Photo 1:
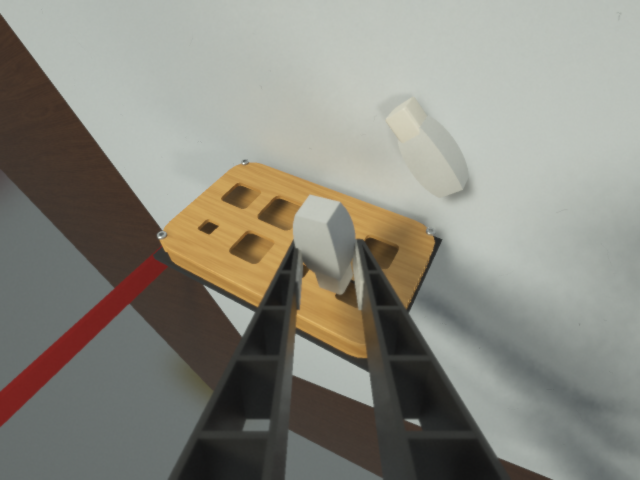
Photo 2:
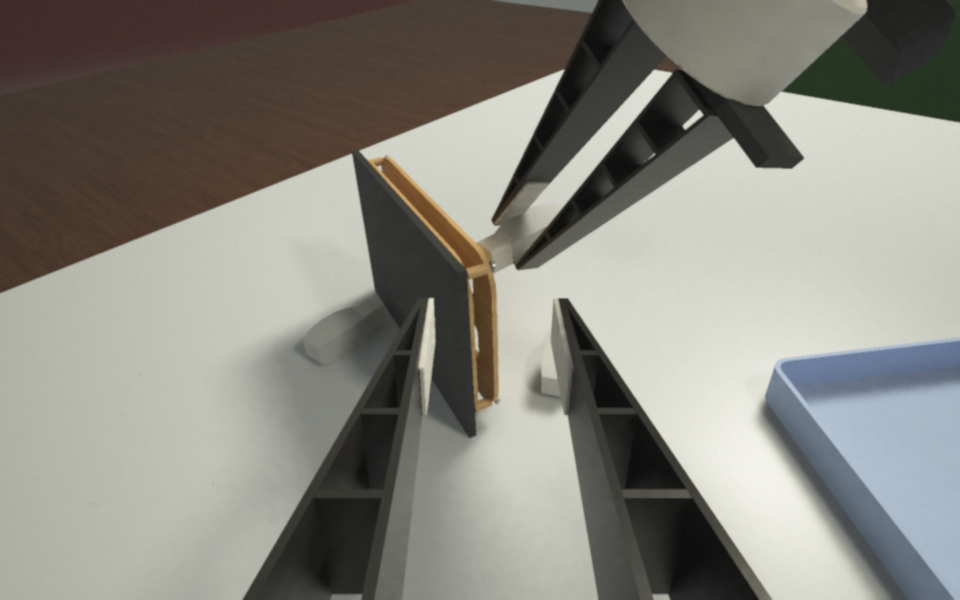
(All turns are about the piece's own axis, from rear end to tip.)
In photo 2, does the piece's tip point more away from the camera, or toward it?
Toward
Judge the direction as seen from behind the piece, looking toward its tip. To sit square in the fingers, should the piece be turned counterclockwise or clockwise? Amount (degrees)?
28° counterclockwise
